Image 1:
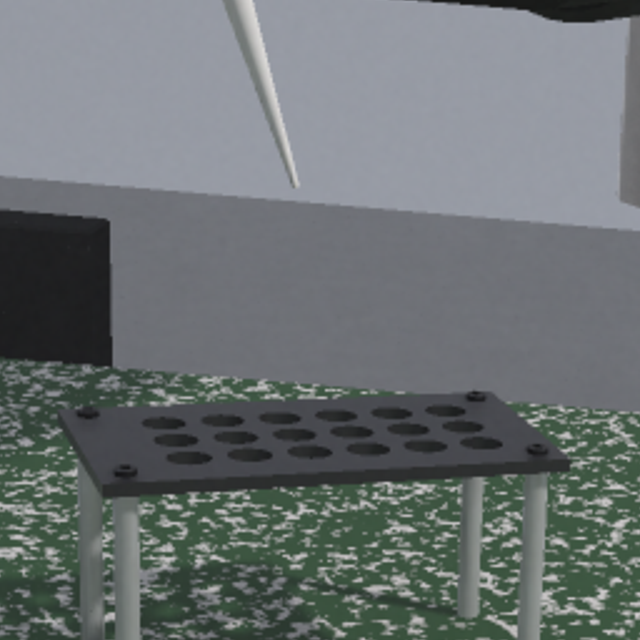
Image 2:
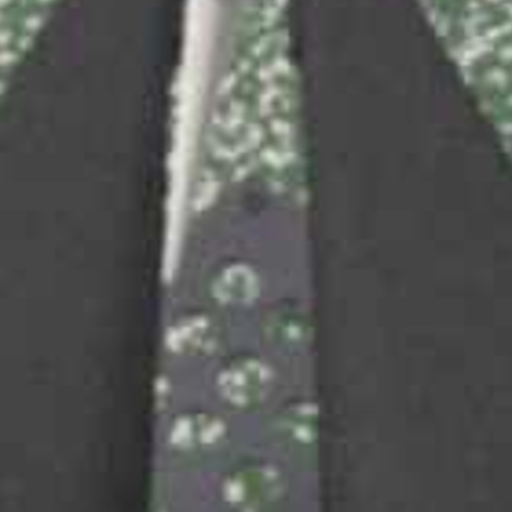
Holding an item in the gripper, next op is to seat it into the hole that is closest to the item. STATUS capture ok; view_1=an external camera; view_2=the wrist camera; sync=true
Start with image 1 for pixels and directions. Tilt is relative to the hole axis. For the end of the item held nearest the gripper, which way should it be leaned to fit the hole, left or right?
right
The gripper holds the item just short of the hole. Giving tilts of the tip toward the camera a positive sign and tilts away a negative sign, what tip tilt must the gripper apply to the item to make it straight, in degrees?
+6.1°
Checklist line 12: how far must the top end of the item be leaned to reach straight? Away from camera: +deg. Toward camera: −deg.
6.1°
